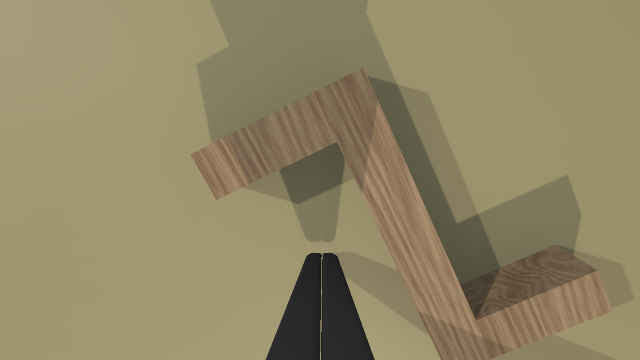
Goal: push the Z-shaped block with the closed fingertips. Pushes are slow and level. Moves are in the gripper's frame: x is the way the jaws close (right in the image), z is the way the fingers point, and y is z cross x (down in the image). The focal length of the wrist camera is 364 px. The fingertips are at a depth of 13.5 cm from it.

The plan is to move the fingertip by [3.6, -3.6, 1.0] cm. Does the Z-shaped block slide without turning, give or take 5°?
No
